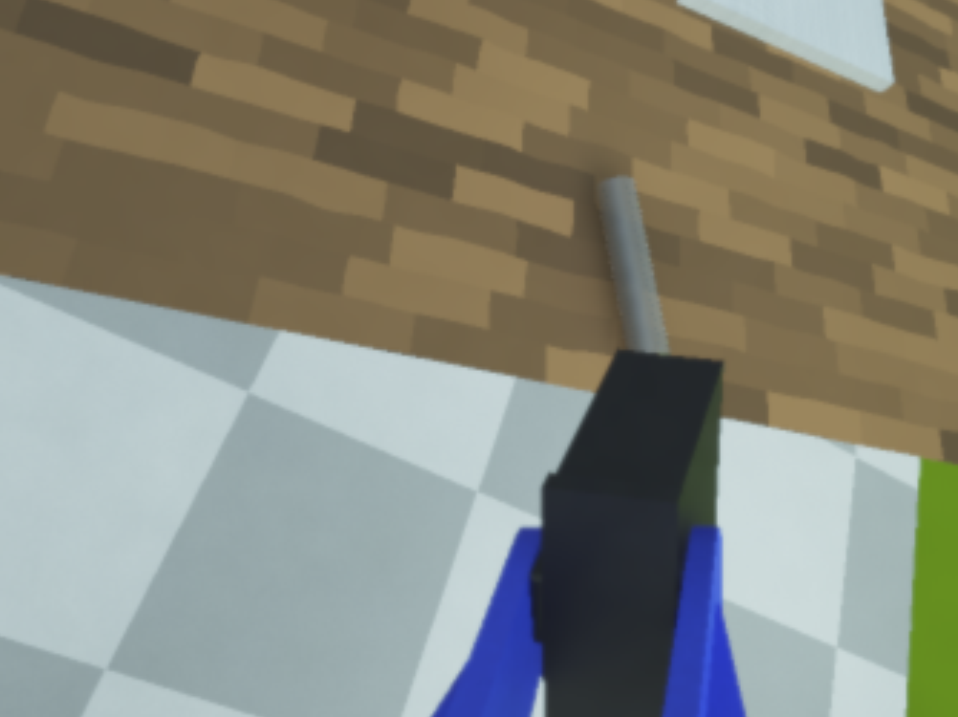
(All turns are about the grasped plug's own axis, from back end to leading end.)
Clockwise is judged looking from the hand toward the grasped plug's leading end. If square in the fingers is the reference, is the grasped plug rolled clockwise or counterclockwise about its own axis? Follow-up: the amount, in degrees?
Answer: 4° clockwise
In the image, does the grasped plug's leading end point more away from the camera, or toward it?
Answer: away
